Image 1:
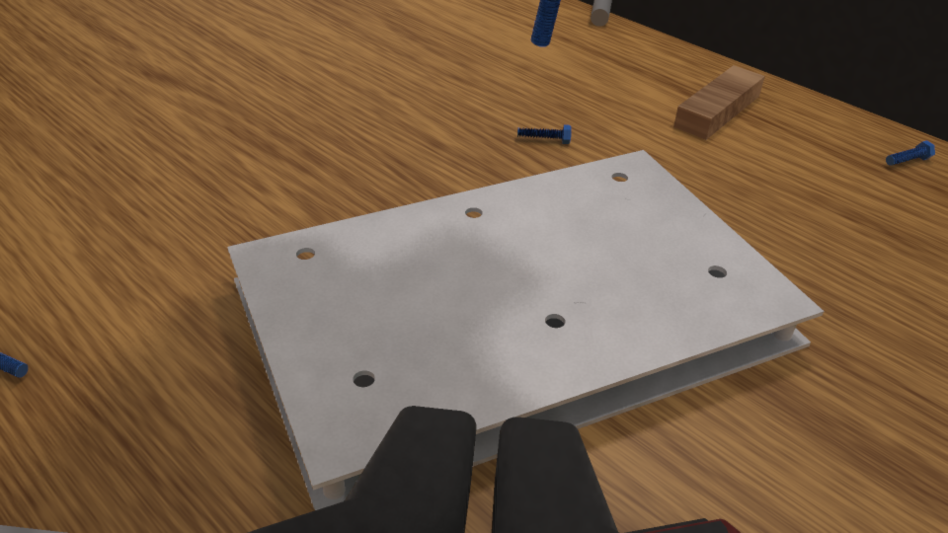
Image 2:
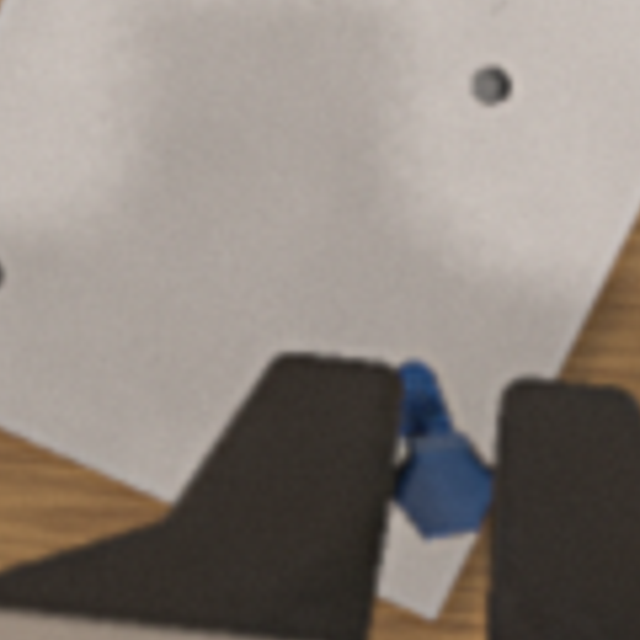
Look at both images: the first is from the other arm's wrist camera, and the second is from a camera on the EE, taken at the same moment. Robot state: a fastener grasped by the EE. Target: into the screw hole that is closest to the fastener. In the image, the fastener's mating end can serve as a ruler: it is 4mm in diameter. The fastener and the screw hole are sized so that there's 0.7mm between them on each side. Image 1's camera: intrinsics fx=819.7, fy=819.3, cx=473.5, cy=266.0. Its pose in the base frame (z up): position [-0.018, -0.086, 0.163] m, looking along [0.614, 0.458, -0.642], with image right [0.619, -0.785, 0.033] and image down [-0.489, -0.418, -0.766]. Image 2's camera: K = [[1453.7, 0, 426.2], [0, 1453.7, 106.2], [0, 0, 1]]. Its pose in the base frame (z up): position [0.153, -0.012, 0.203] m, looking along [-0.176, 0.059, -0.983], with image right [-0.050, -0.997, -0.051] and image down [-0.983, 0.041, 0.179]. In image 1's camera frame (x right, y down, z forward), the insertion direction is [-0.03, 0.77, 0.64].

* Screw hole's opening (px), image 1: (555, 320)
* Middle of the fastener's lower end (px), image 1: (540, 41)
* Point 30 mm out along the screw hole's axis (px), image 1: (567, 231)
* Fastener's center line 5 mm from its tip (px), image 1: (545, 19)
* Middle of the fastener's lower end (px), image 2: (412, 382)
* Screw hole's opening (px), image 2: (491, 85)
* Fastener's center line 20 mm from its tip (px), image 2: (447, 496)
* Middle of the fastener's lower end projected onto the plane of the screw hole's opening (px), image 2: (449, 162)
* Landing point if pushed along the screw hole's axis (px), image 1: (514, 331)

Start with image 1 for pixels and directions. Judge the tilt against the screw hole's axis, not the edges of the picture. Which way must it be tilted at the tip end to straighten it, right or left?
right

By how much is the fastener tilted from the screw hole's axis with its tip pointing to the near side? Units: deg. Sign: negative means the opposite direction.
-6

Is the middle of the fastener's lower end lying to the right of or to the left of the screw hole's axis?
Left

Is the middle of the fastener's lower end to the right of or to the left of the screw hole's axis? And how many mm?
Left, 10 mm

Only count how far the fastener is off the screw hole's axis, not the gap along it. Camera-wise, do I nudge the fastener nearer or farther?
farther

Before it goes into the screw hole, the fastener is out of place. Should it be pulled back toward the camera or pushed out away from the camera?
Pushed out
